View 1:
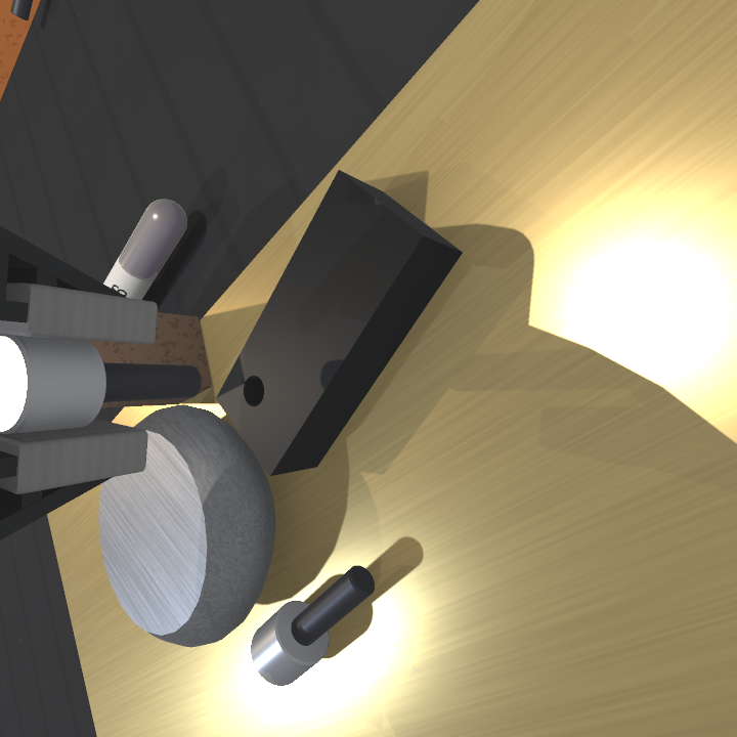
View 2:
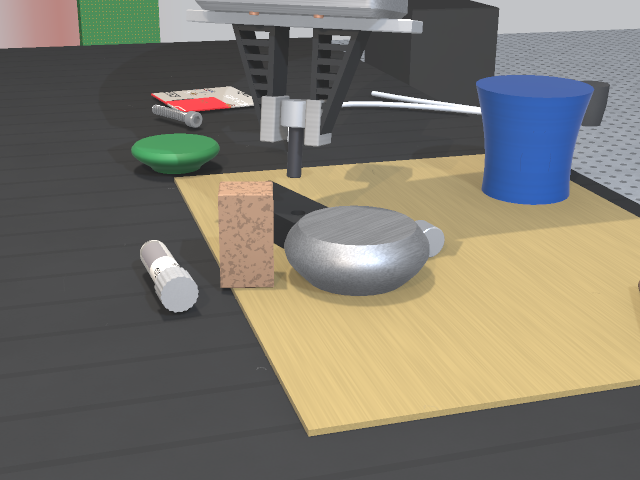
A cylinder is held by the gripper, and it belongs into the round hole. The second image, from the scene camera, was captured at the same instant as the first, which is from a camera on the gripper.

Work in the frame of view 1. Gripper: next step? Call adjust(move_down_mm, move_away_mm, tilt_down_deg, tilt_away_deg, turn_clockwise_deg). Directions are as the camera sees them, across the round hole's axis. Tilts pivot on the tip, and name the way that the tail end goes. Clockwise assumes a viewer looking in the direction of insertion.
adjust(2.5, 0.8, 0, 9, 0)
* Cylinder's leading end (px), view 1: (191, 381)
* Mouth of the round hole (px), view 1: (253, 391)
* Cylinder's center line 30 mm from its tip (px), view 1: (62, 383)
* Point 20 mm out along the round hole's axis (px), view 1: (185, 392)
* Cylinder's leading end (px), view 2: (293, 177)
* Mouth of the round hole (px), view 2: (298, 212)
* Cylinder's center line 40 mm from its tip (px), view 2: (297, 100)
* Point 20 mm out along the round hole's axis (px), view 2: (298, 176)
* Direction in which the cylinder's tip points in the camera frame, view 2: [-0.05, 0.98, 0.20]
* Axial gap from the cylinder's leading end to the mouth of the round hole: 19 mm
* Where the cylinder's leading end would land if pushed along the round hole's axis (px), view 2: (293, 211)
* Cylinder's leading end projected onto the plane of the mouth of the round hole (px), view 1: (255, 381)
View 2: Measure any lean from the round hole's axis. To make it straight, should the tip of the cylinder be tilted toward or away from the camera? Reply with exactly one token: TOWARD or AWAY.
AWAY
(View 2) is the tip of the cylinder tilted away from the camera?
no
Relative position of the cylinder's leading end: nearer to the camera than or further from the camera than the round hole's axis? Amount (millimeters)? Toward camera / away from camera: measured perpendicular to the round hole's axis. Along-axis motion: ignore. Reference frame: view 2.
Further, 1 mm
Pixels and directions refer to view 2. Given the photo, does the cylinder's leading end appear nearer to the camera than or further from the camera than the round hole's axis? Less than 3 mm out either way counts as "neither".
neither
